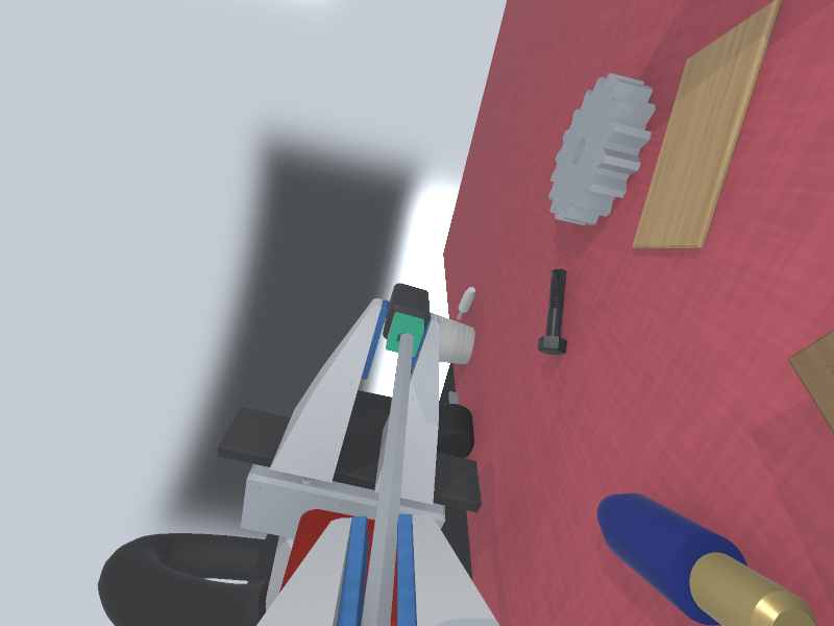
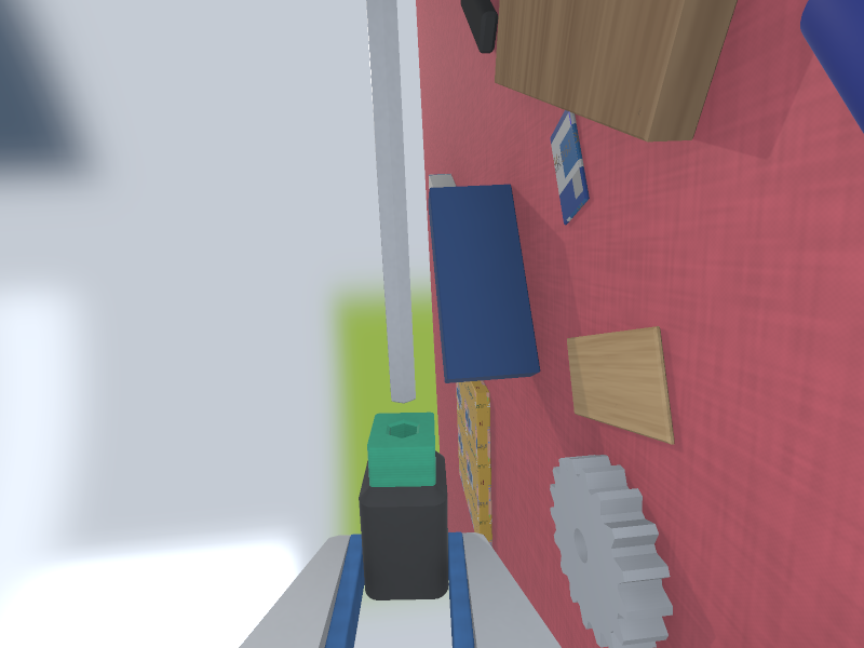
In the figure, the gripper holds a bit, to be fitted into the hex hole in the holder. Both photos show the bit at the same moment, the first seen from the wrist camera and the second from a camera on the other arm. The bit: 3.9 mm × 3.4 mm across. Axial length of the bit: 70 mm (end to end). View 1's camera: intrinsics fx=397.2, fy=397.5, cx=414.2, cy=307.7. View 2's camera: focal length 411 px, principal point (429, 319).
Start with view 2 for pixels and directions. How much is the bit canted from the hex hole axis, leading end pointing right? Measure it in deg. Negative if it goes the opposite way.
+1

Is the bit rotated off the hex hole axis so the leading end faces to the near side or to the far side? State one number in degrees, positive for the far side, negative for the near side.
-1

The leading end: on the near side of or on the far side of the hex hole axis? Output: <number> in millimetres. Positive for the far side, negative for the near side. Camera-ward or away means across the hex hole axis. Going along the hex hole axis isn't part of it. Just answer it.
+3

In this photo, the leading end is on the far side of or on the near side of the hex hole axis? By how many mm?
3 mm to the far side

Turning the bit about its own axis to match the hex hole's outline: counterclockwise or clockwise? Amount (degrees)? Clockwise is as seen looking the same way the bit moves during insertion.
7 deg clockwise

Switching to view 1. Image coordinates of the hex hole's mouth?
(404, 339)

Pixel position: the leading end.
(406, 338)

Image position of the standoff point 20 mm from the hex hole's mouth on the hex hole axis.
(400, 386)

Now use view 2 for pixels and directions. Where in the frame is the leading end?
(403, 398)

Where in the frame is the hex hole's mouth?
(402, 428)

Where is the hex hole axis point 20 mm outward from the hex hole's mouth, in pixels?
(397, 283)

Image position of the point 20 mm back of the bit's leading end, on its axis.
(395, 255)

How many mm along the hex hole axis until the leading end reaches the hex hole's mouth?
3 mm

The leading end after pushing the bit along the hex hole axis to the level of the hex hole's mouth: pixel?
(404, 419)

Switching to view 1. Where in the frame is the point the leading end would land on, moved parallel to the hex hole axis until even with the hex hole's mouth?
(407, 331)
